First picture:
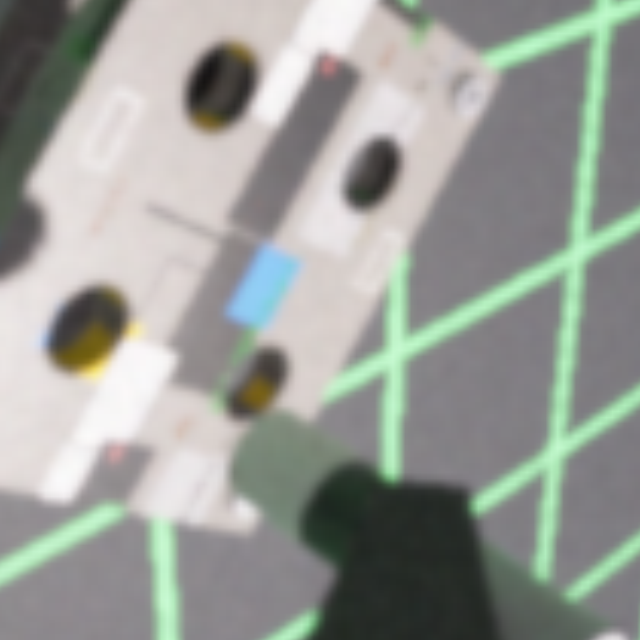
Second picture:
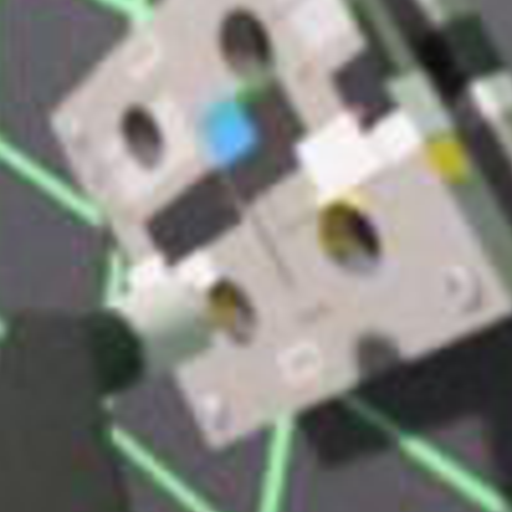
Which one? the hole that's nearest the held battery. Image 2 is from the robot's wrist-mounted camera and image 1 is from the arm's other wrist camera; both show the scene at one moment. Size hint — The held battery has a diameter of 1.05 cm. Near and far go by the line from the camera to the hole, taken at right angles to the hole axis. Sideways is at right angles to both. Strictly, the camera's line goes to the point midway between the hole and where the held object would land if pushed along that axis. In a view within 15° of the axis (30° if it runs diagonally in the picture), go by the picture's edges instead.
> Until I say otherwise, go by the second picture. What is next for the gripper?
It's lined up and straight, so guide it straight in.
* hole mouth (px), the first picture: (89, 329)
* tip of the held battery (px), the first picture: (263, 452)
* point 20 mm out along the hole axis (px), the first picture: (201, 408)
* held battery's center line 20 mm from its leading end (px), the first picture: (399, 548)
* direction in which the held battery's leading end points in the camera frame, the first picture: [-0.76, -0.39, 0.53]
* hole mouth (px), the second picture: (348, 241)
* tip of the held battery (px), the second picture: (188, 313)
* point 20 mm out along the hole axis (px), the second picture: (246, 287)
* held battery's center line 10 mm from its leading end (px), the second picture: (127, 341)
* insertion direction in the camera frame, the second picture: [0.76, -0.23, 0.61]
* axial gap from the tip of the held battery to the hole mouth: 30.2 mm
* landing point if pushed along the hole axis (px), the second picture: (349, 241)
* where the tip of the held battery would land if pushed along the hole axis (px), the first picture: (88, 329)
